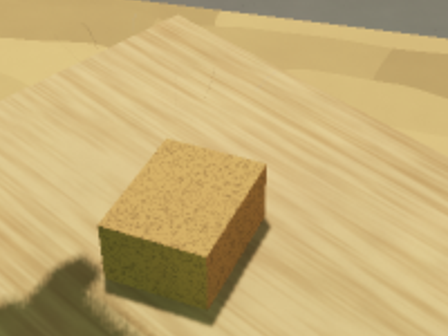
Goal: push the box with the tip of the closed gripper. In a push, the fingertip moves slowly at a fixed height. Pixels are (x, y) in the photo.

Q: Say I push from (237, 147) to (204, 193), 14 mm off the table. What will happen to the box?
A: It slides along with almost no turn.
